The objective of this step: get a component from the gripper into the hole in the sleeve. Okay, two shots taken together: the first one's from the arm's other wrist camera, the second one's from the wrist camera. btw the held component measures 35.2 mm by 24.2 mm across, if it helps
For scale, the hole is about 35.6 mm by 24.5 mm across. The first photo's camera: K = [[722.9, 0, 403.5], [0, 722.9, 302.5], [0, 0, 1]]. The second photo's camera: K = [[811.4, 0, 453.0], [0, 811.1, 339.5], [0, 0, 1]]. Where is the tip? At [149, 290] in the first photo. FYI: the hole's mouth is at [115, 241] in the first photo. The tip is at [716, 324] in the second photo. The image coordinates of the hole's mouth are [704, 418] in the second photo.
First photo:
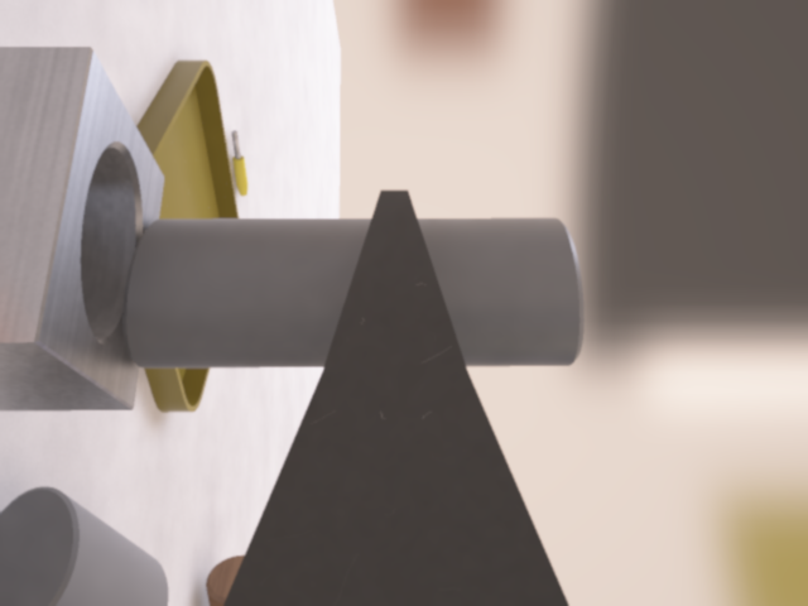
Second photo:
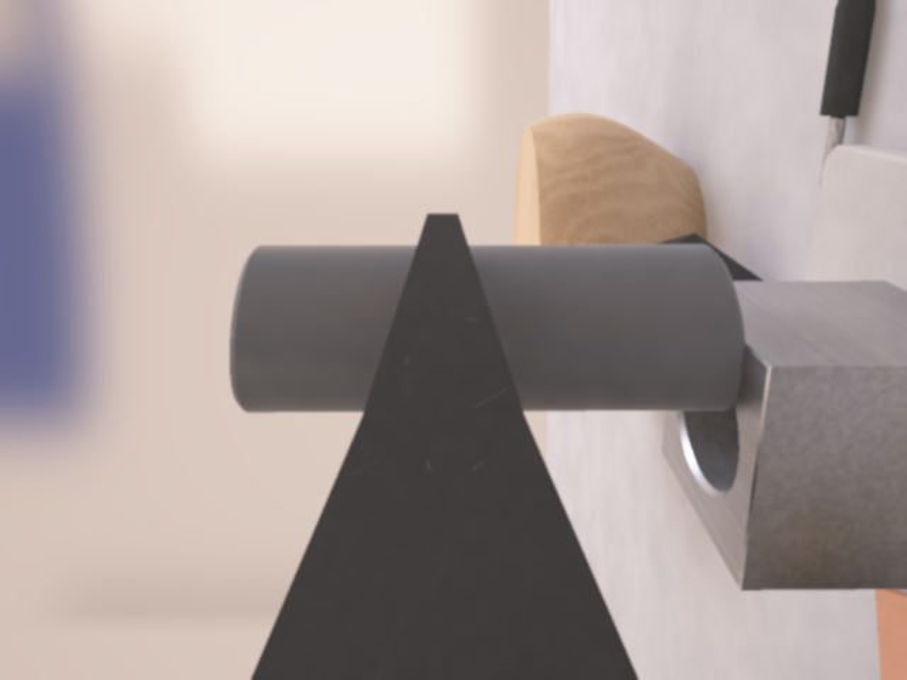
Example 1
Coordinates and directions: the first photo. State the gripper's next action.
Roll the component 25° anticlockwise, as seen from its tail end. Move the component 0.93 cm toward the top of the picture and 1.67 cm toward the viewer. Then guide it straight in.
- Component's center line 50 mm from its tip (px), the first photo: [399, 289]
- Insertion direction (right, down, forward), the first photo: [-1.00, 0.00, -0.01]
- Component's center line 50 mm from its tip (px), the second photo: [438, 325]
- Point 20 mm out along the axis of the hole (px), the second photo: [598, 418]
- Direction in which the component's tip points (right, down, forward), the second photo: [1.00, 0.00, 0.01]
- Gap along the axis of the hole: 0.01 cm
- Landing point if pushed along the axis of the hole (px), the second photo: [717, 324]
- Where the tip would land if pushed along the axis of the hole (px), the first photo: [148, 290]
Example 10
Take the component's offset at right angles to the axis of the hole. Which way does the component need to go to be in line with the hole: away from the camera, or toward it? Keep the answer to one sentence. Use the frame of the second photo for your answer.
It needs to go away from the camera.
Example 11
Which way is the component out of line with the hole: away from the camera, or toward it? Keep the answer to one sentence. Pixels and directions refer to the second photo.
It is out of line toward the camera.
